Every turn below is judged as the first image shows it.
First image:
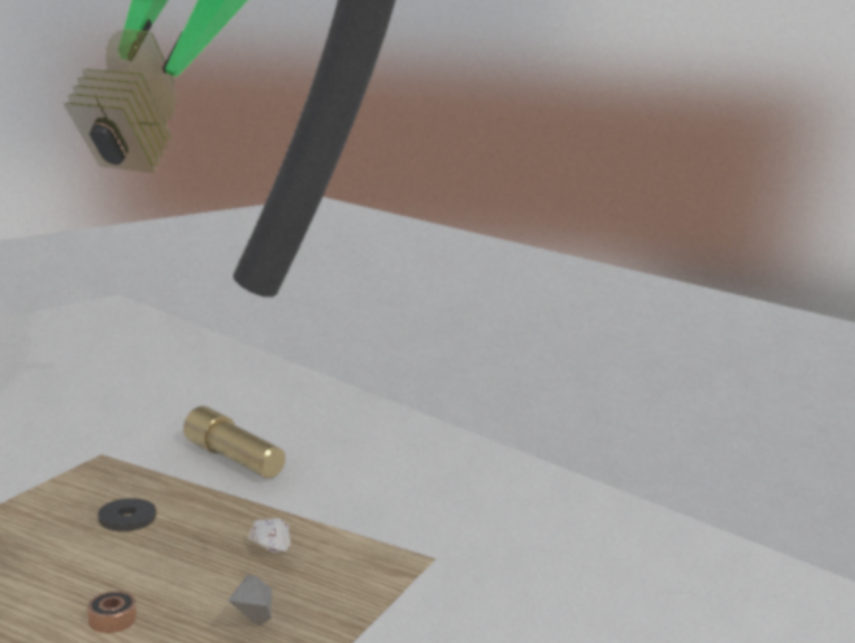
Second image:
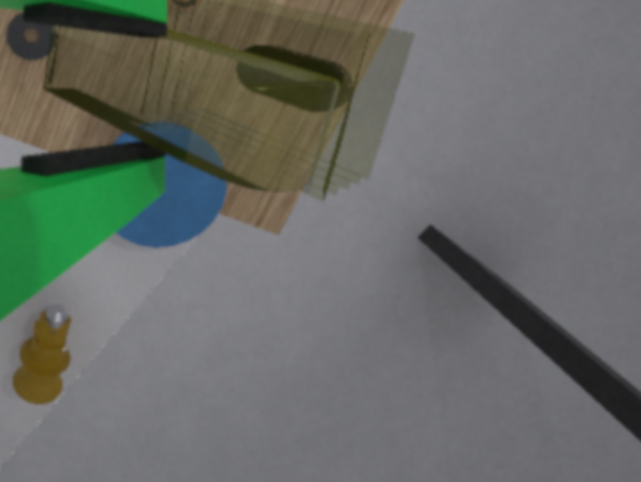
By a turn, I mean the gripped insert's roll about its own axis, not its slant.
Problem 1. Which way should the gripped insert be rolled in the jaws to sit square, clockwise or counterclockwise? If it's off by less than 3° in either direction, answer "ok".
clockwise
